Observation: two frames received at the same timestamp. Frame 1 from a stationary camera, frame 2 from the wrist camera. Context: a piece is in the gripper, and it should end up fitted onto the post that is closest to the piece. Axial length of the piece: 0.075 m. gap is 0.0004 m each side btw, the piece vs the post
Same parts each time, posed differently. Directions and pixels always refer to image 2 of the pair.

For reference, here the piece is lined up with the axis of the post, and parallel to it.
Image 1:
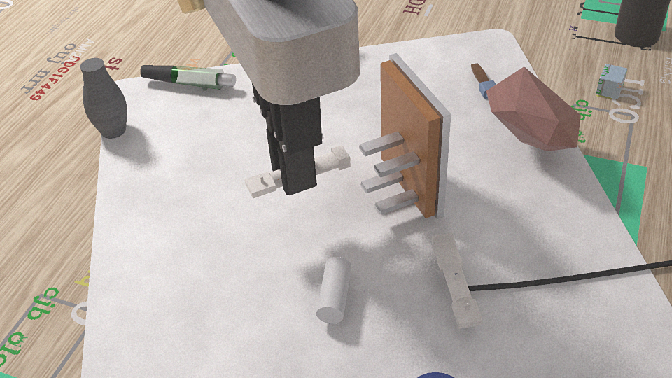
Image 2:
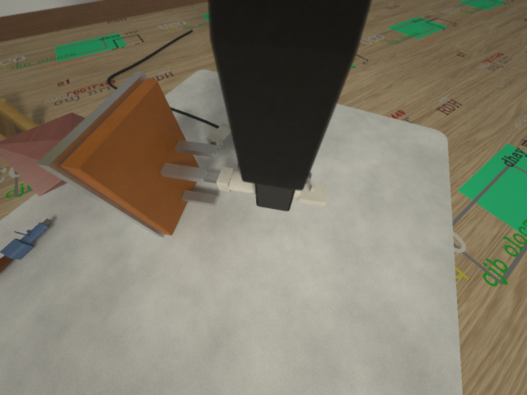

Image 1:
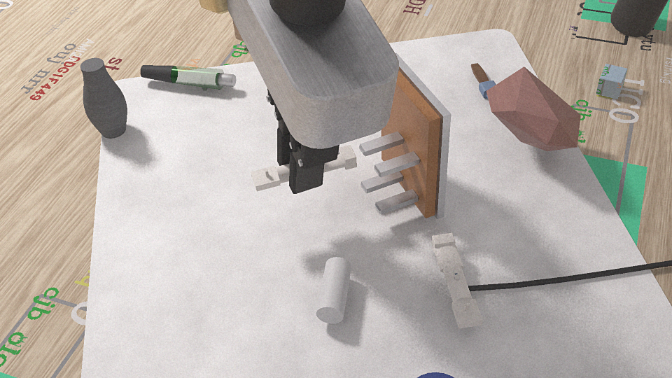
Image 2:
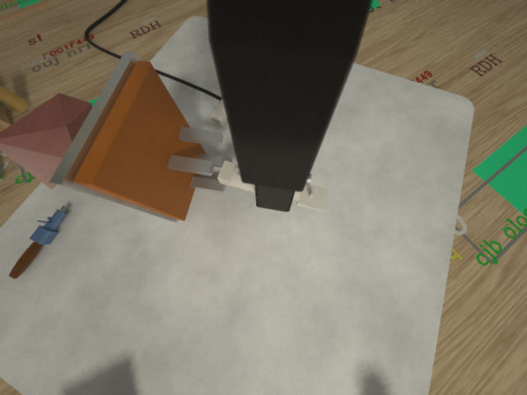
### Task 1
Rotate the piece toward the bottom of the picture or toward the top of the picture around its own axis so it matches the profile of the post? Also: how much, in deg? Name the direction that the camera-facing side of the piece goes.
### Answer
down, 2°
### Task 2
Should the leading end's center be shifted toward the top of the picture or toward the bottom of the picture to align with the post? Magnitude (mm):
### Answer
up, 1.1 mm
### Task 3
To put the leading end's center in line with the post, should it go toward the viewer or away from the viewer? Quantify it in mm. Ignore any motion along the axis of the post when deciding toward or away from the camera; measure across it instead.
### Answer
toward, 2.3 mm
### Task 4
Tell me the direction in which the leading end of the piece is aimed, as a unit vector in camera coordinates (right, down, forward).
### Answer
[-0.96, -0.28, 0.09]
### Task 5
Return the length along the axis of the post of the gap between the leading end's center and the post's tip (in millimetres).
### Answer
6.2 mm

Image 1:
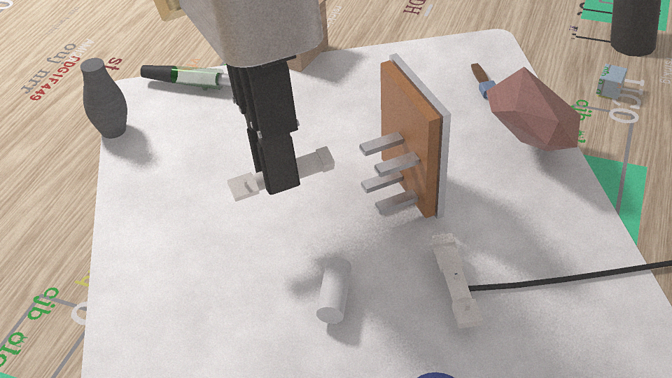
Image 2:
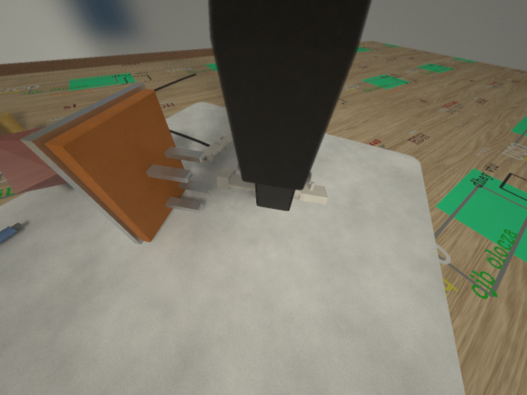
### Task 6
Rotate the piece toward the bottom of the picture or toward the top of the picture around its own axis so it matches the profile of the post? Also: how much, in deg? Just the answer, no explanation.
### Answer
down, 17°
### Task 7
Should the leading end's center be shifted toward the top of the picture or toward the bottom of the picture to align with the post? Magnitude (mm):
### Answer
down, 2.6 mm
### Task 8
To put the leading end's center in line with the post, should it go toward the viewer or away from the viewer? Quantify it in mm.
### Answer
away, 2.5 mm
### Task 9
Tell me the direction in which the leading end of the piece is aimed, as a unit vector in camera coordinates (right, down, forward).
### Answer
[-0.98, -0.17, 0.09]
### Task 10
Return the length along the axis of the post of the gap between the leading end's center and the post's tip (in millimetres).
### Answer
24.3 mm

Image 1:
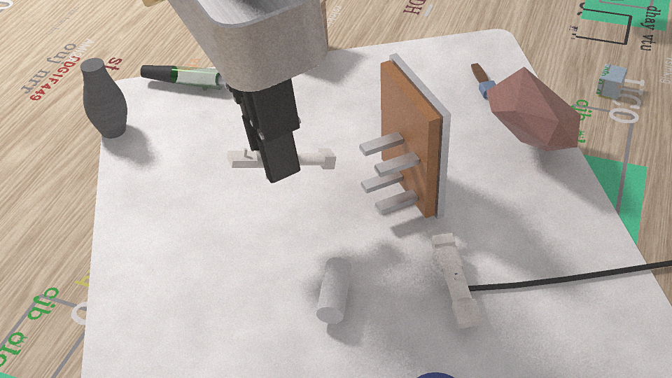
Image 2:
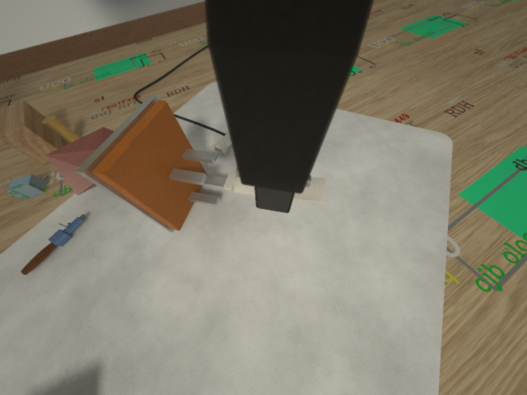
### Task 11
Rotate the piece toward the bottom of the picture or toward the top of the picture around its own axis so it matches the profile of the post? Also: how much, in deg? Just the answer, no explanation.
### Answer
up, 11°
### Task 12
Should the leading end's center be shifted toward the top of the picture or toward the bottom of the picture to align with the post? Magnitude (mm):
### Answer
down, 1.1 mm
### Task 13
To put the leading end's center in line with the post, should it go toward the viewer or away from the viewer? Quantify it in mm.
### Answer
away, 1.6 mm
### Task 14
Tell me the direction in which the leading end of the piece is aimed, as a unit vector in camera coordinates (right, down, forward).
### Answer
[-0.87, -0.12, 0.49]
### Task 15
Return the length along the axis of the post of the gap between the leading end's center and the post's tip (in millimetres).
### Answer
23.1 mm
